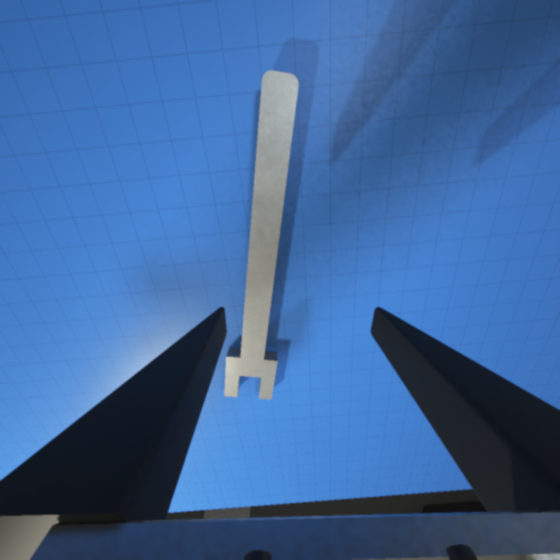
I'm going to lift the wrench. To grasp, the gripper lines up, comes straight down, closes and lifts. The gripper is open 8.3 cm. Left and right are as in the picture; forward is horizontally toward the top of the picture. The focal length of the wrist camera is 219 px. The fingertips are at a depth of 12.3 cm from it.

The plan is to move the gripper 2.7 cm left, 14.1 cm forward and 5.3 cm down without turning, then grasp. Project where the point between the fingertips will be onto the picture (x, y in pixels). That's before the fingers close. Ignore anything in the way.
(249, 46)

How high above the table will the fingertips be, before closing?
1.0 cm

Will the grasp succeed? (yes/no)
no

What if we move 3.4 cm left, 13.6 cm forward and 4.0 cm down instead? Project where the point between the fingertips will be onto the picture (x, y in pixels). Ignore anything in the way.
(233, 45)

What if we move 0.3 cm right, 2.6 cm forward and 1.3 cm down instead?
(304, 269)

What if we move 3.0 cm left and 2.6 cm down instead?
(251, 299)

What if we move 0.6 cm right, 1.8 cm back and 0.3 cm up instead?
(309, 348)
